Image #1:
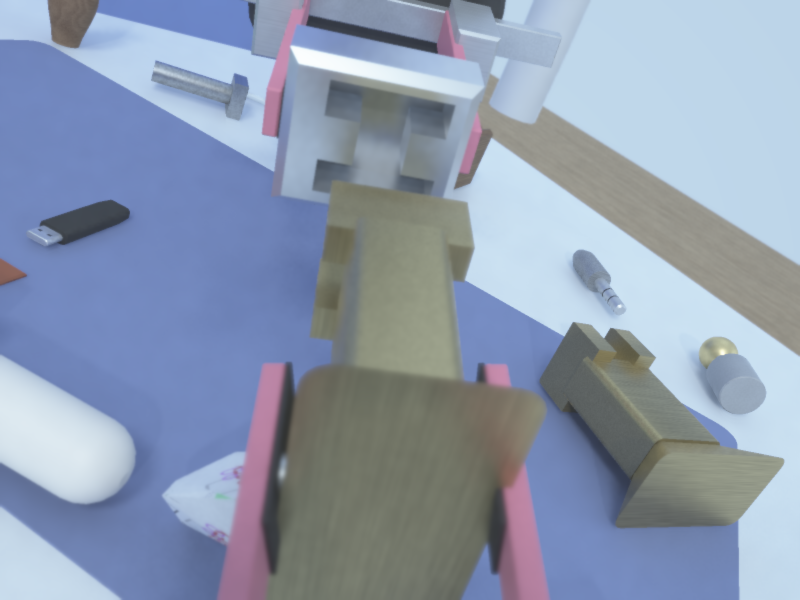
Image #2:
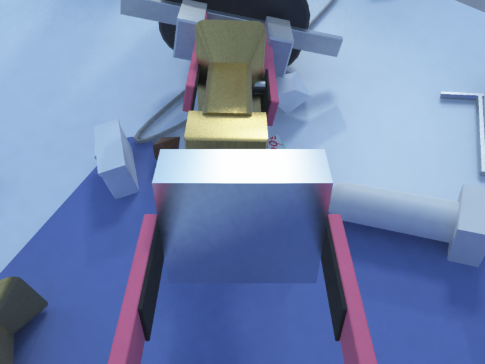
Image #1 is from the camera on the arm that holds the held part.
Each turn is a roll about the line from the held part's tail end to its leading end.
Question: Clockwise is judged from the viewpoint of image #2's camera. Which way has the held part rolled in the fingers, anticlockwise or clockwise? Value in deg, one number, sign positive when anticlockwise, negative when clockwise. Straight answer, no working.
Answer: 10
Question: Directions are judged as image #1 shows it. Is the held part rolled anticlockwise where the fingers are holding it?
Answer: No
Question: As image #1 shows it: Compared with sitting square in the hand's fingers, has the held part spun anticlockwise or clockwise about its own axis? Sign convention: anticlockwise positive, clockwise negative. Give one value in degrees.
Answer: -10
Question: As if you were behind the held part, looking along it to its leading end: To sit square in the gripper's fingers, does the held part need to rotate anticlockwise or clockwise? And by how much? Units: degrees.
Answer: Anticlockwise, 10 degrees
